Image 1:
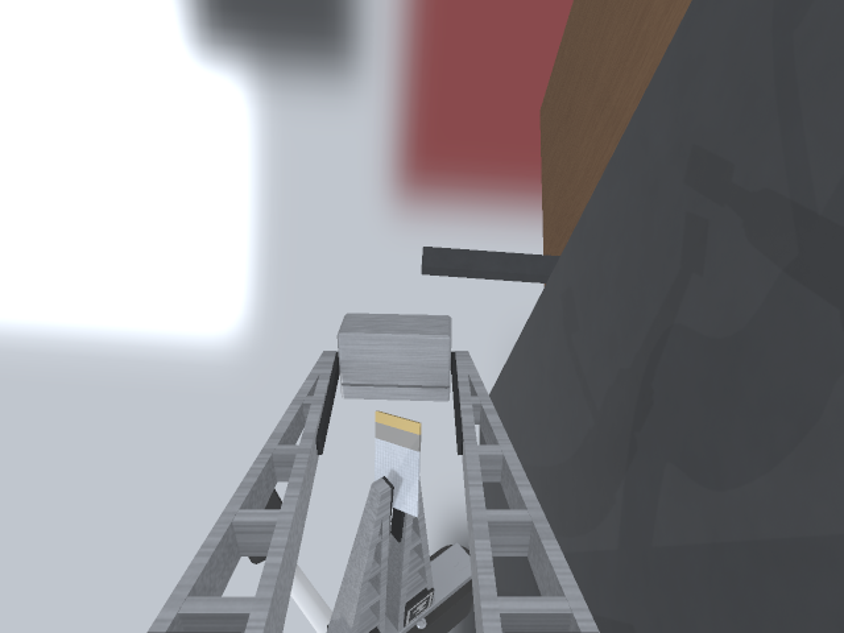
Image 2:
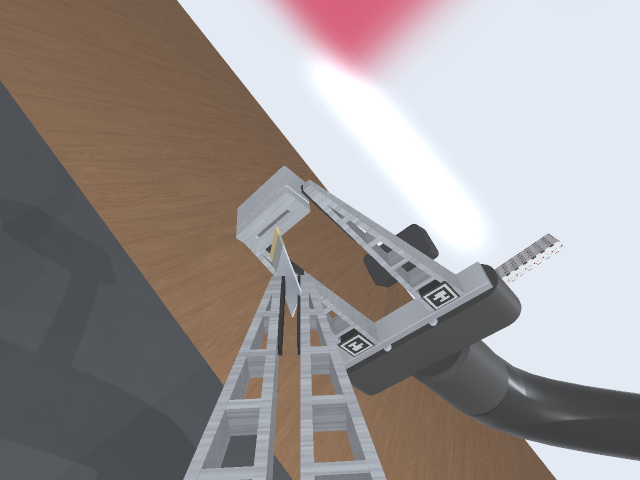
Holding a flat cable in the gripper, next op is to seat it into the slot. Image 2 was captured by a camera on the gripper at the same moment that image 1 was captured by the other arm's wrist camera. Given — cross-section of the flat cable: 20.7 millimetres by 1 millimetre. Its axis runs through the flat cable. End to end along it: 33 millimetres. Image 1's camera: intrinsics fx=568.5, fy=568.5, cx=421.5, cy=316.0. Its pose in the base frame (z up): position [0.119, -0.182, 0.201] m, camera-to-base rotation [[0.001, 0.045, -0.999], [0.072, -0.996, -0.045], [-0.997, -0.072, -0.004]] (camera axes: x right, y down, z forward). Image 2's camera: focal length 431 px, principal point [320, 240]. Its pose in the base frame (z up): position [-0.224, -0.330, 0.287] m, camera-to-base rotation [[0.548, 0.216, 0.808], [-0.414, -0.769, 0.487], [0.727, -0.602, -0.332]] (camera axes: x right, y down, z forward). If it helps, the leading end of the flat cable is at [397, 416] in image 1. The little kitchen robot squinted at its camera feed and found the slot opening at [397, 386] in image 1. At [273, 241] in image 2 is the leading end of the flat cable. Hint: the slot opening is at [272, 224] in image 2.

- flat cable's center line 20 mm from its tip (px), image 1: [396, 471]
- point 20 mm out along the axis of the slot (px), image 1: [398, 433]
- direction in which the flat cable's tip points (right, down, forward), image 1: [0.03, -0.99, -0.12]
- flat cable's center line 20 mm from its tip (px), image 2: [286, 277]
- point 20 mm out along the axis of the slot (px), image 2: [274, 252]
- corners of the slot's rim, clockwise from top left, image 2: [256, 236], [287, 209], [289, 211], [258, 238]
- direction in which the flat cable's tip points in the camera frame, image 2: [-0.34, -0.77, 0.53]
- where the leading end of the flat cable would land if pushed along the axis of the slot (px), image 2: [272, 224]
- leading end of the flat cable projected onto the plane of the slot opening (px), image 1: [397, 386]
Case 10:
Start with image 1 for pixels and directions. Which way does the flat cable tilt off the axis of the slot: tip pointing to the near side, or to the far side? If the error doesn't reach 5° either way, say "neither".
far side
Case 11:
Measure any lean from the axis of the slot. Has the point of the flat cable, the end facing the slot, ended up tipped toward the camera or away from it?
Away from it
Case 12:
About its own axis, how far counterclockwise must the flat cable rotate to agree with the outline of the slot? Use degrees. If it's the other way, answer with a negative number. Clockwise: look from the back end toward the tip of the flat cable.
-37
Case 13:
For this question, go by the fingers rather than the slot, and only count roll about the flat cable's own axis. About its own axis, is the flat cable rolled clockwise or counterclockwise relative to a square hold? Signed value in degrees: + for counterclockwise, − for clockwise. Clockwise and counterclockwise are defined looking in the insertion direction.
-13
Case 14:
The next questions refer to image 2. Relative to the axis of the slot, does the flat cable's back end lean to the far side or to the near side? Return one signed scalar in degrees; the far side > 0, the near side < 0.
+14
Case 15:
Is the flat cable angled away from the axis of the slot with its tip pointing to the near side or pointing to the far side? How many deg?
14° to the near side
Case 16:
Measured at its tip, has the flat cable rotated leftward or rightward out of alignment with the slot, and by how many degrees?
Leftward, 14°
